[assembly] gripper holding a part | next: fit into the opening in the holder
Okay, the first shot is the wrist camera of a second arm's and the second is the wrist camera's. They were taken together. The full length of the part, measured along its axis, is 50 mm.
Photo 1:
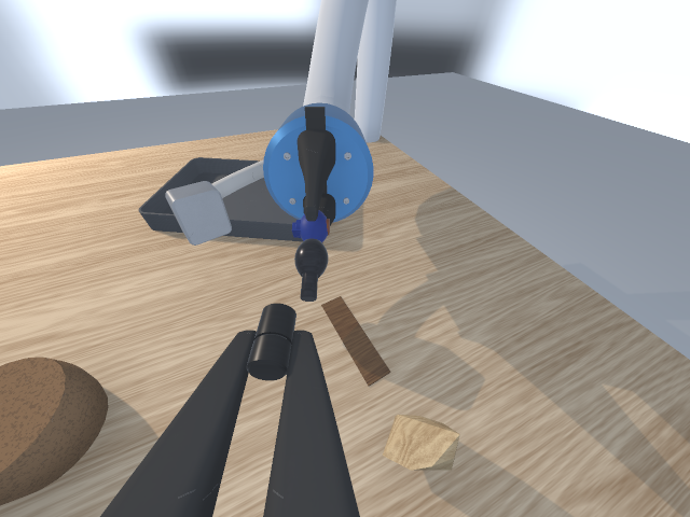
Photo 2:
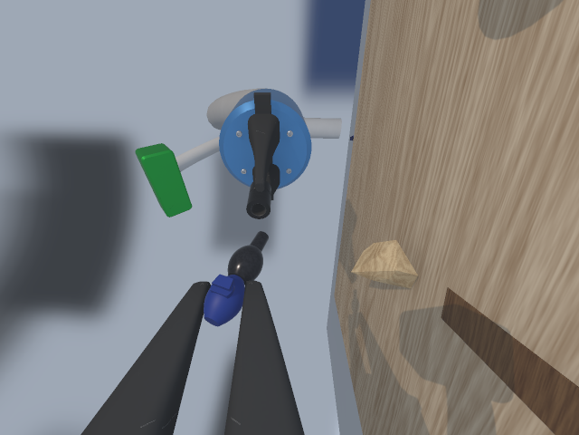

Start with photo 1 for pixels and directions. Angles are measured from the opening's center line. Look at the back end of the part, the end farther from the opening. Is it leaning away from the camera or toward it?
Toward it
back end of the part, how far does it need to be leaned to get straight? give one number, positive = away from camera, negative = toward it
+21°
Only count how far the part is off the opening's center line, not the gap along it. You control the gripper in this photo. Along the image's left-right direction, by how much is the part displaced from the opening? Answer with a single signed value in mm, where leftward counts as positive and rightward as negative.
-11 mm
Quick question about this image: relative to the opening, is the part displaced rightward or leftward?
It's displaced rightward.
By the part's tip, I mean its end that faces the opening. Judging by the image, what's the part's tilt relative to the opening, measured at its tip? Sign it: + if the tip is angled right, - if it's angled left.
3°
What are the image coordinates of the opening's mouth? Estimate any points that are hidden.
(279, 314)
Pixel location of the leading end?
(308, 299)
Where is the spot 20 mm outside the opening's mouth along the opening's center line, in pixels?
(287, 279)
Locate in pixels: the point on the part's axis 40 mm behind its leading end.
(314, 227)
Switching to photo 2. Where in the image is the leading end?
(263, 235)
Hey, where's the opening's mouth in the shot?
(258, 209)
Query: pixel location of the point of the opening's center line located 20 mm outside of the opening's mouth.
(255, 234)
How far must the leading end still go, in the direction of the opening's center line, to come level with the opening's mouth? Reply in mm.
10 mm
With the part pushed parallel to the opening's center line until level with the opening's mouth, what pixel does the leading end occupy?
(263, 223)
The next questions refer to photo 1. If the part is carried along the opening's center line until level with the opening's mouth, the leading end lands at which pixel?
(306, 317)
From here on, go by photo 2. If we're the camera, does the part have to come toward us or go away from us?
toward us
